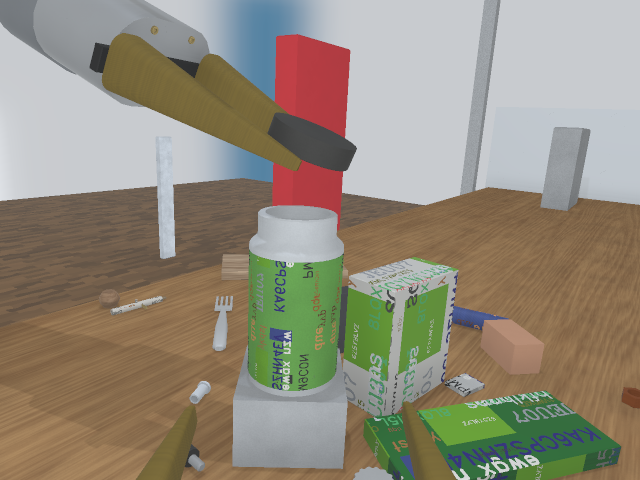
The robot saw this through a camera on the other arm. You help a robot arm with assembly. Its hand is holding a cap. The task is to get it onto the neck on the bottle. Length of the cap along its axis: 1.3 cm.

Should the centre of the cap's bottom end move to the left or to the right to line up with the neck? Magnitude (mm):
4 mm left
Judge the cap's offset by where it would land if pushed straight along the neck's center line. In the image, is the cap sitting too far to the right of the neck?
Yes
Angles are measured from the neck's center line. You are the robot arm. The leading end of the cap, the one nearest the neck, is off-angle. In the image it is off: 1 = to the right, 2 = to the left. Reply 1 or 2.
2
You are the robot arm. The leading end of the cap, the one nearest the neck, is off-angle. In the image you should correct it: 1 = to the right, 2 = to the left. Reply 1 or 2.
1
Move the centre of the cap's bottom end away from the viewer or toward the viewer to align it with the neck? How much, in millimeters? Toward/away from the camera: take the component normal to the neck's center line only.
Can't tell exactly from this view: probably between 10 mm toward and 3 mm away. A closer look or another angle would help.
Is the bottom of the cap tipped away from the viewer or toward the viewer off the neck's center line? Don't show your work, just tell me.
Away
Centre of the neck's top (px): [298, 212]
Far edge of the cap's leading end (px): [309, 143]
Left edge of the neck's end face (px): [259, 210]
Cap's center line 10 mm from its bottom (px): [314, 136]
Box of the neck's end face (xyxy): [259, 205, 336, 220]
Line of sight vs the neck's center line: 79.0 degrees
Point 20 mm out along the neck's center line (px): [299, 178]
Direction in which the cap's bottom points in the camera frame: [-0.38, 0.85, 0.36]
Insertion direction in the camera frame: [-0.05, 0.97, 0.25]
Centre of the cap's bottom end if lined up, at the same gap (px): [300, 151]
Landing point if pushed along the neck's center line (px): [305, 211]
